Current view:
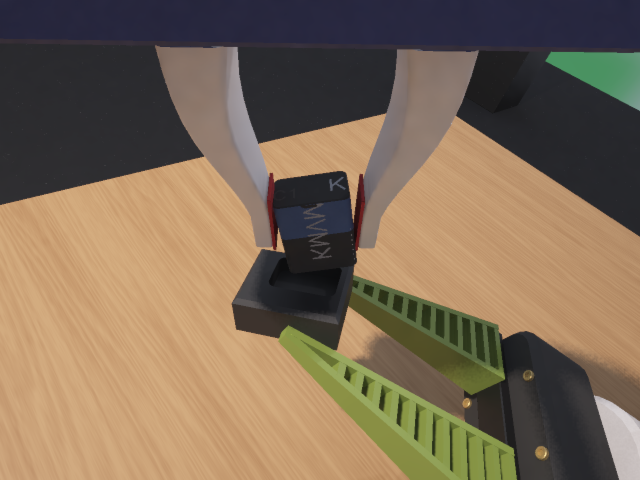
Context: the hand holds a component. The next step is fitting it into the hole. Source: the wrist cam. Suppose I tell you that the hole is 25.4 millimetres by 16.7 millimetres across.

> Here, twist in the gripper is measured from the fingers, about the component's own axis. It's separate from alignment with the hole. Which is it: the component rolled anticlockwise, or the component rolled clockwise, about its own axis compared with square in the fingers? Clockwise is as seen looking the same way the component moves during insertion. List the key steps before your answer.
Across its leading end, its midline runs from (290, 259) to (354, 250)
Square in the fingers, that would run from (290, 257) to (354, 251)
So it's rolled about 3° anticlockwise
So: anticlockwise
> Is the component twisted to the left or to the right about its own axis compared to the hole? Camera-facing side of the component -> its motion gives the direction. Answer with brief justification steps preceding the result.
Across its leading end, its midline runs from (290, 259) to (354, 250)
Matched to the hole, that would run from (292, 252) to (353, 257)
So it's rolled about 16° to the right
So: right
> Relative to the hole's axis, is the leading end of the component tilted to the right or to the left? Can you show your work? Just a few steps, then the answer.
Leading end at (322, 254)
30 mm back along its center line: (310, 189)
If it were straight, that would be at (324, 184)
The difference has a component of 13.6 px to the left
At about 3.1 px/mm, that's 13.6 / 3.1 = 4.4 mm
Its back end leans asin(4.4 / 30) = 8° that way, so its leading end points to the right
So: right
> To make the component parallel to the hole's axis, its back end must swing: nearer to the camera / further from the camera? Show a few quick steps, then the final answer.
Leading end at (322, 254)
30 mm back along its center line: (310, 189)
If it were straight, that would be at (324, 184)
The difference has a component of 3.8 px nearer to the camera
At about 1.62 px/mm, that's 3.8 / 1.62 = 2.3 mm
Its back end leans asin(2.3 / 30) = 4° that way, so its leading end points further from the camera
So: further
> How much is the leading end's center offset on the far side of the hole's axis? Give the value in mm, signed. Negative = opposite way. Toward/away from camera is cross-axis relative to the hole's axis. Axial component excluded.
2.6
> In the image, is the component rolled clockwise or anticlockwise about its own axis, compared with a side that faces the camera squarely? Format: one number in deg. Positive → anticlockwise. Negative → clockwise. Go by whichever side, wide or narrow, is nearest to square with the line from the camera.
-4
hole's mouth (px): (305, 275)
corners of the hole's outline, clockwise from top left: (280, 256), (343, 267), (334, 297), (266, 285)
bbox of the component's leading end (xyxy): [290, 237, 356, 273]
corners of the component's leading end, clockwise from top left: (290, 245), (352, 237), (356, 265), (290, 273)
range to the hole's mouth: 15.7 cm
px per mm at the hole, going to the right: 2.6
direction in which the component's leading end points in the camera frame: [0.13, 0.72, 0.68]
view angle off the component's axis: 45°
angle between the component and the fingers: 14°
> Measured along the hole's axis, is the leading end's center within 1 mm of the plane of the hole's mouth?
no
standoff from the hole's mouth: 8.3 mm
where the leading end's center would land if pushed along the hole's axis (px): (321, 271)
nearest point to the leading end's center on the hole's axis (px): (305, 259)
